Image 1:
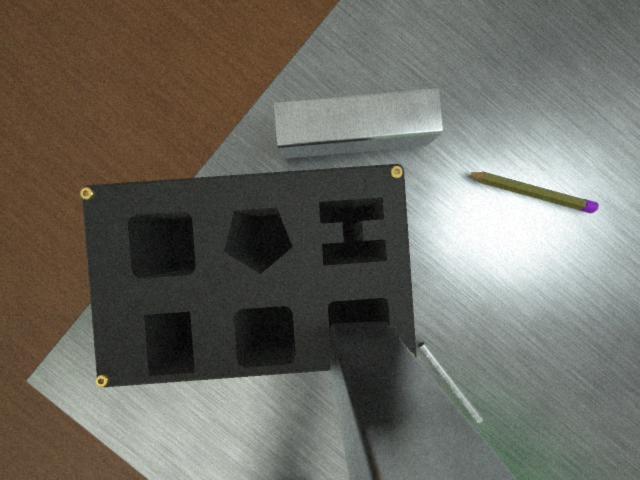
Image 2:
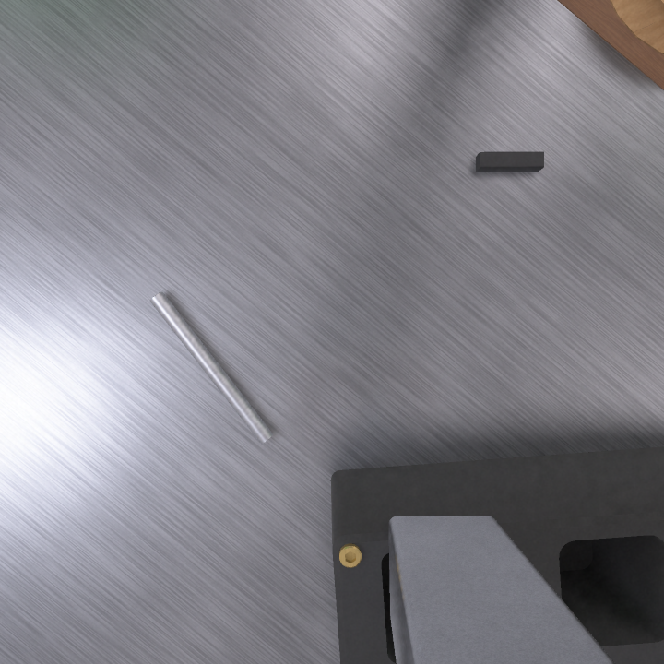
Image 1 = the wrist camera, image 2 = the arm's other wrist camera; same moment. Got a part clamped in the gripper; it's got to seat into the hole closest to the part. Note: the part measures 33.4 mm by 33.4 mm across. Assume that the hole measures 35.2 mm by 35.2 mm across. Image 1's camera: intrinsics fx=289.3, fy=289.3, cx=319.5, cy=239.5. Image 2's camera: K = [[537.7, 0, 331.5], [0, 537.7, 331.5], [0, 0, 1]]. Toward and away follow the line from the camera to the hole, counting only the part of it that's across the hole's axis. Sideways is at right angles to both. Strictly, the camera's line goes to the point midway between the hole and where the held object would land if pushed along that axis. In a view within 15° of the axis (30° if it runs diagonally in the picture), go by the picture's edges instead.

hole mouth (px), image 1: (359, 329)
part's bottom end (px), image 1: (359, 350)
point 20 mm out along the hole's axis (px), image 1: (365, 342)
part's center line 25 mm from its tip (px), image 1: (369, 373)
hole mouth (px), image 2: (440, 604)
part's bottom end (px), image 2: (443, 570)
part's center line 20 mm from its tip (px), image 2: (455, 600)
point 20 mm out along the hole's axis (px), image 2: (455, 642)
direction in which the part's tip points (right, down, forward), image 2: [0.05, 0.04, 1.00]
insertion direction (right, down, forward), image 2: [-0.01, -0.01, 1.00]
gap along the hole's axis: 1.8 mm
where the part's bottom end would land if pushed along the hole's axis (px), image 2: (442, 567)
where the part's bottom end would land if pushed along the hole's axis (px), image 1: (358, 349)
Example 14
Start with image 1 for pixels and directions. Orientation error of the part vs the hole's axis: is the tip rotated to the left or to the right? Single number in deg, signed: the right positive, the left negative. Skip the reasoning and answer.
-2
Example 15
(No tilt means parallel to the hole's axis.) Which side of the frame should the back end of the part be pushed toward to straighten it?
Left
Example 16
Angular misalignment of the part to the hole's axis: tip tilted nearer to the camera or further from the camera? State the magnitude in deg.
nearer, 4°
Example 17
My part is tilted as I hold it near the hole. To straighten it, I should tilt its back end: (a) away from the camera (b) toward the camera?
b
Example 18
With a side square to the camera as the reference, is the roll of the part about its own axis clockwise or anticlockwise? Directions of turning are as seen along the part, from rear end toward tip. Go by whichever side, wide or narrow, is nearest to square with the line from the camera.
clockwise
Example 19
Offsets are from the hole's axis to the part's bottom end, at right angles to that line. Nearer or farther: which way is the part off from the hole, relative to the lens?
Farther
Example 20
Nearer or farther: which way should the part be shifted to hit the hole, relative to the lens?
Nearer
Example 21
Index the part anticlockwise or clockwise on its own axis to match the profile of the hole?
anticlockwise
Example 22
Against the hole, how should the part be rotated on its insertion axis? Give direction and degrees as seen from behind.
Anticlockwise 3°
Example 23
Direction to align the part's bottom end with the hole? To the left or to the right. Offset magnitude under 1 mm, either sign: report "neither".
right
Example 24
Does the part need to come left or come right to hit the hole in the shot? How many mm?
Right, 4.9 mm
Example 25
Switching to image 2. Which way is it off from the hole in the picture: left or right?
Right
